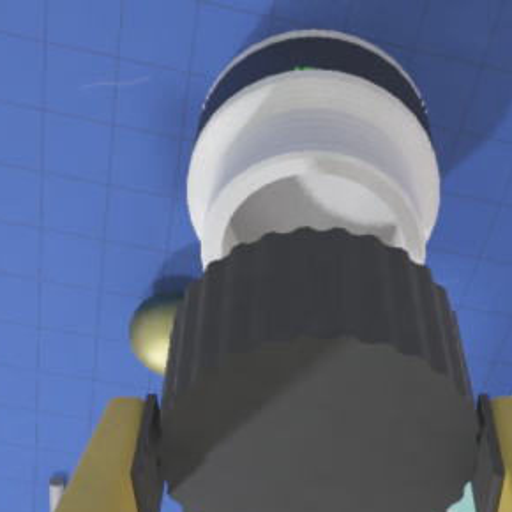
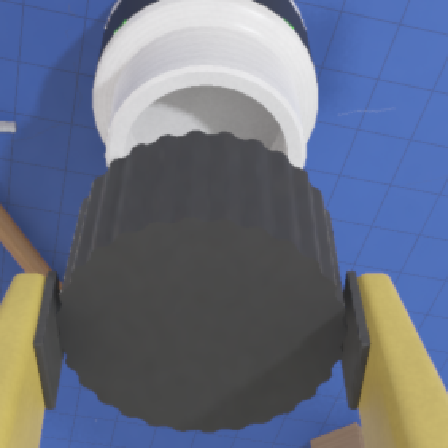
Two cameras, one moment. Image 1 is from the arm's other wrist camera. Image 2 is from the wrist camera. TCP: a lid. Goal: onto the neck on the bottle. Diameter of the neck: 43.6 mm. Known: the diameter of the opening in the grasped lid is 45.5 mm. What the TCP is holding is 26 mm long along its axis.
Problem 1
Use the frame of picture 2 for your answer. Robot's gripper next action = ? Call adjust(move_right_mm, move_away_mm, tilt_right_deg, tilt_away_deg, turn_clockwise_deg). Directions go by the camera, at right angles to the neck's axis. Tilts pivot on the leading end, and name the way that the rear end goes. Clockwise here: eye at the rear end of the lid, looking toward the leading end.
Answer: adjust(0.4, -0.1, 1, 2, 0)
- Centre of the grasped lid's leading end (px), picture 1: (314, 349)
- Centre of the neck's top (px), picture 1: (313, 257)
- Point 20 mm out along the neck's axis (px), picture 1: (312, 319)
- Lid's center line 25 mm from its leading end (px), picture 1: (318, 455)
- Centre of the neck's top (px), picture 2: (205, 159)
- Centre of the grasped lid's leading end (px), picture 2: (204, 243)
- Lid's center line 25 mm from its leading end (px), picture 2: (200, 332)
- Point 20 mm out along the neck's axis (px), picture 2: (206, 215)
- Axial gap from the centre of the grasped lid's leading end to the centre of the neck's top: 28.9 mm
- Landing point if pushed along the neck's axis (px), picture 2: (204, 160)
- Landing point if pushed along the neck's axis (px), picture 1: (315, 257)
